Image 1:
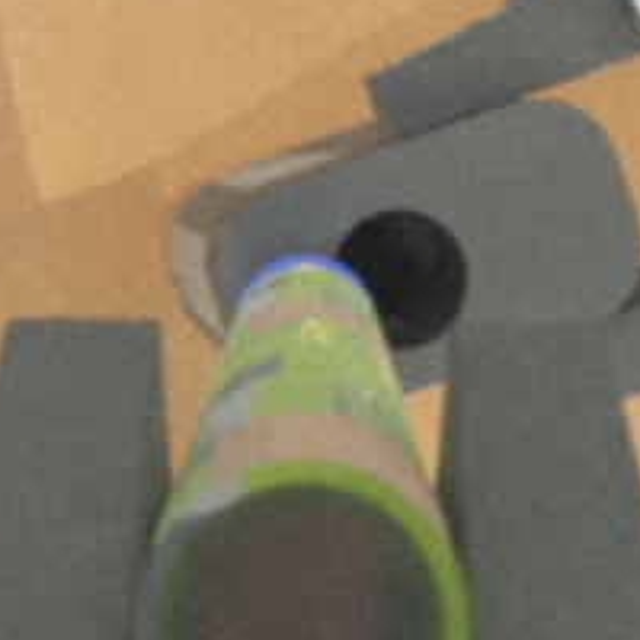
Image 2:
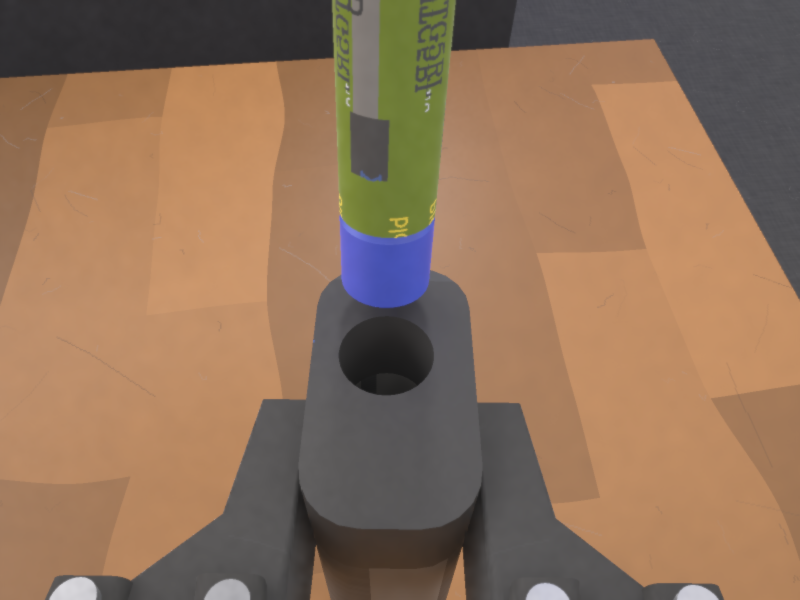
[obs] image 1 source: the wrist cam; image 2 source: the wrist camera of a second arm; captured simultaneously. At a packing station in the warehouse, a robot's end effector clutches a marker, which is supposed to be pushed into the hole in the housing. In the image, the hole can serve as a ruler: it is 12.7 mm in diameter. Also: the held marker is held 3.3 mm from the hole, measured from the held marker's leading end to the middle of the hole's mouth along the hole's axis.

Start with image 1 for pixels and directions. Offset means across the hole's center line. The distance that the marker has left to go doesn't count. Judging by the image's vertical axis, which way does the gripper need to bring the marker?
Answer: Up
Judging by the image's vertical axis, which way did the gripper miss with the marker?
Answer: Down
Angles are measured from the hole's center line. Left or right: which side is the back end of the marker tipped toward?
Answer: Left
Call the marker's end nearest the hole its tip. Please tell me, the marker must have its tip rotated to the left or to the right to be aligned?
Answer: To the left.
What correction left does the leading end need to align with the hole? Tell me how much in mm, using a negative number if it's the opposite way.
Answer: -9.0
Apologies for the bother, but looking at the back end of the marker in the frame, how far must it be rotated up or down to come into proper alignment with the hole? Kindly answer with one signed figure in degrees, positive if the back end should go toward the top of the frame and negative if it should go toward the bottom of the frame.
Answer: +1.5°
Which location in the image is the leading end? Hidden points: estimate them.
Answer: (305, 323)
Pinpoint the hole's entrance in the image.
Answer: (399, 279)
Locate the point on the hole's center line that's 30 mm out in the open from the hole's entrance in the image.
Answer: (471, 302)
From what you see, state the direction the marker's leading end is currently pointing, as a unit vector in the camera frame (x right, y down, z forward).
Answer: [-0.02, 0.07, 1.00]
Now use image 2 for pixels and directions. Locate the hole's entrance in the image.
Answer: (386, 353)
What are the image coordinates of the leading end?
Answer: (385, 283)
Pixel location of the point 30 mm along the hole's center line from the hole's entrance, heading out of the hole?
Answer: (387, 176)
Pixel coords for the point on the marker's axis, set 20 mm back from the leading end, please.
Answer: (389, 154)
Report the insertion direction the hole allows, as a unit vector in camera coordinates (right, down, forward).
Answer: [-0.02, 0.63, 0.77]
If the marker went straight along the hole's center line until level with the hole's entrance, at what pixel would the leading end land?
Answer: (385, 298)
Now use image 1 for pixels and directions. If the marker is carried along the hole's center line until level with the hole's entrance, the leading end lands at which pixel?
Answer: (300, 320)
